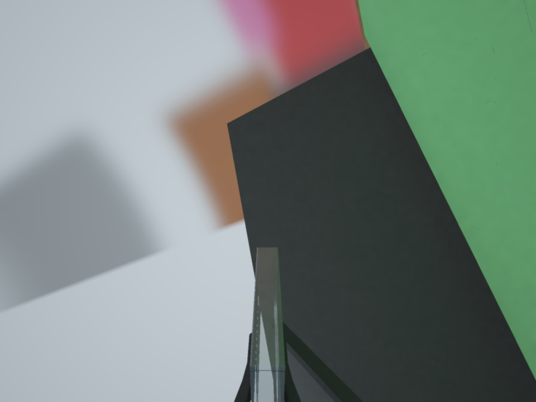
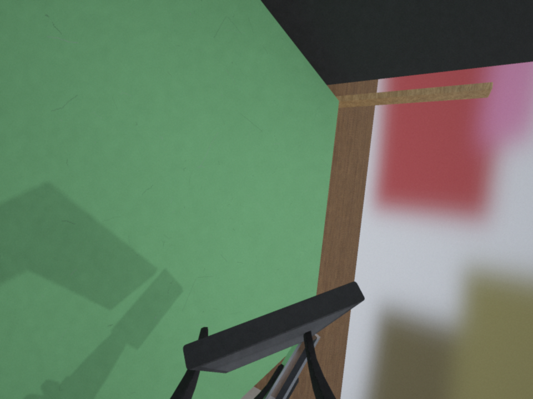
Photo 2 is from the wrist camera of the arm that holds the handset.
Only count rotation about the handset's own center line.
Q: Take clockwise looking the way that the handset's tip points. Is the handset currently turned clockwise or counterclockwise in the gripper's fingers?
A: counterclockwise
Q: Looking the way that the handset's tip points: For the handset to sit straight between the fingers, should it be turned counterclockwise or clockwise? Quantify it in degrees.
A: clockwise, 21°
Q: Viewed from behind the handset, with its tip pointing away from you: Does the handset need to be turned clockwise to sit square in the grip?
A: yes
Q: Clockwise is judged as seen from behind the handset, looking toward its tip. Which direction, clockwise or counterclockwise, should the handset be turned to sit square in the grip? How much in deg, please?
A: clockwise, 21°
